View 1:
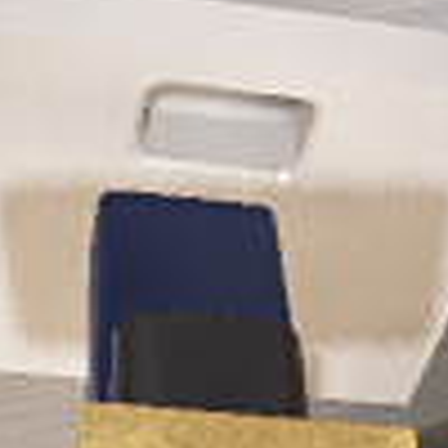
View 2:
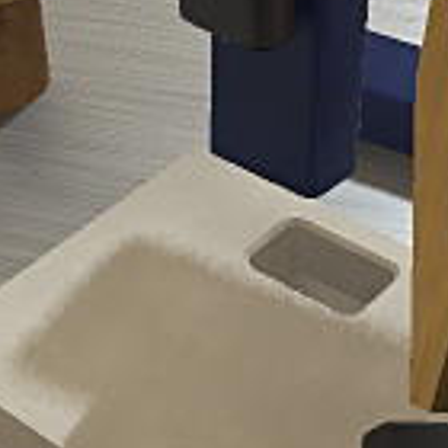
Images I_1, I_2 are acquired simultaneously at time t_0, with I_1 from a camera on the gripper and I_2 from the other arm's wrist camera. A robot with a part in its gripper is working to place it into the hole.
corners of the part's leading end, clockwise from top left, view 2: (204, 150), (255, 120), (361, 168), (312, 202)
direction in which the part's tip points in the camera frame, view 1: [-0.01, -0.65, 0.76]
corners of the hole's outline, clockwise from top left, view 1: (149, 84), (320, 105), (296, 179), (134, 161)
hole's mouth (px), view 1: (226, 133)
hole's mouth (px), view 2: (320, 264)
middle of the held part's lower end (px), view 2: (282, 159)
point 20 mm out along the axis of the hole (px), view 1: (234, 233)
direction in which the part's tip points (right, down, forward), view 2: [-0.09, 0.88, 0.47]

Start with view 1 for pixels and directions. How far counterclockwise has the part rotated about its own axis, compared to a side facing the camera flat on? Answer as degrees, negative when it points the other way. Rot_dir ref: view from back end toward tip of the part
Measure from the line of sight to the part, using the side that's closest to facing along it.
-12

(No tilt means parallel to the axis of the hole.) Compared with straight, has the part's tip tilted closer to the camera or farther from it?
Farther from the camera.

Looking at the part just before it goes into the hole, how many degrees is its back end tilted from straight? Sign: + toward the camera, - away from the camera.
+6°
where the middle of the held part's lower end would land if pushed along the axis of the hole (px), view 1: (177, 134)
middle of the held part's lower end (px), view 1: (181, 237)
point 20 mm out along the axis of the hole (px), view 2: (319, 173)
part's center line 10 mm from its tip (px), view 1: (184, 288)

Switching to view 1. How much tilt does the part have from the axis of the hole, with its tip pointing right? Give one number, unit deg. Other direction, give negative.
-1
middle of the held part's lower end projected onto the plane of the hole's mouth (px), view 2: (286, 252)
